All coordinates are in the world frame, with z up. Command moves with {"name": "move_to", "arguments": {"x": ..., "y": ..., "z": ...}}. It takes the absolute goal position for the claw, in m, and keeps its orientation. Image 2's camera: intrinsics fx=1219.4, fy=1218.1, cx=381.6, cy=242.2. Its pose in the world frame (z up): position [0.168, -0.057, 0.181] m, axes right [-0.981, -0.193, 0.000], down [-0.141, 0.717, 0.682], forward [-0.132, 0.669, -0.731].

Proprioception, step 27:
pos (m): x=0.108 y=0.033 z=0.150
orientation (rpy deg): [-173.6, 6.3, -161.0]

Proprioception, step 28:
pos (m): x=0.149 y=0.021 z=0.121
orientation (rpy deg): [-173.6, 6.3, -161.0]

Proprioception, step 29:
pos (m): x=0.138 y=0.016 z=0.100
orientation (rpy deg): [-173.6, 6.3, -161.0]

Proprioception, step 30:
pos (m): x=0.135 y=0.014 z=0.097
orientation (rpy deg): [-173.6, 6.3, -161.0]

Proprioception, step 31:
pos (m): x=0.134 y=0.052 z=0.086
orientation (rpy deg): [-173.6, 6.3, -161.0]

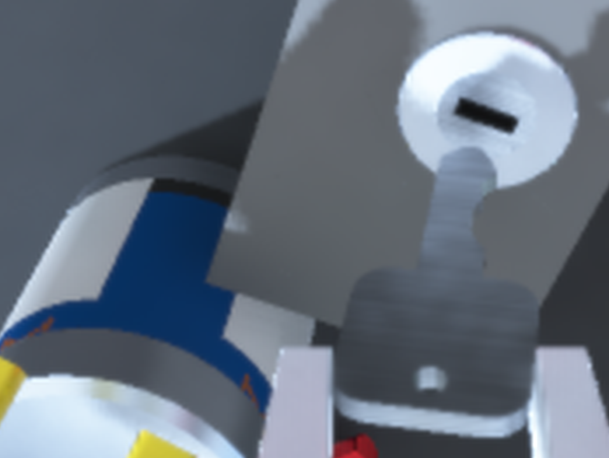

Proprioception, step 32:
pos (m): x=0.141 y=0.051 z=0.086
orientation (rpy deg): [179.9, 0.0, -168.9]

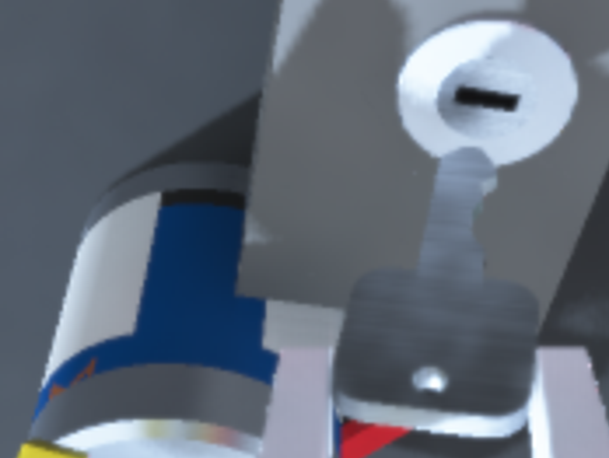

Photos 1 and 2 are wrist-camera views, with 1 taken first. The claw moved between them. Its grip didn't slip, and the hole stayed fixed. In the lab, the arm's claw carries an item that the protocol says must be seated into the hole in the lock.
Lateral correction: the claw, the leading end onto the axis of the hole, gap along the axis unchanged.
{"name": "move_to", "arguments": {"x": 0.140, "y": 0.044, "z": 0.086}}

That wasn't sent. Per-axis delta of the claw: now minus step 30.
x=0.006 y=0.037 z=-0.011

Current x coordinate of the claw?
0.141 m
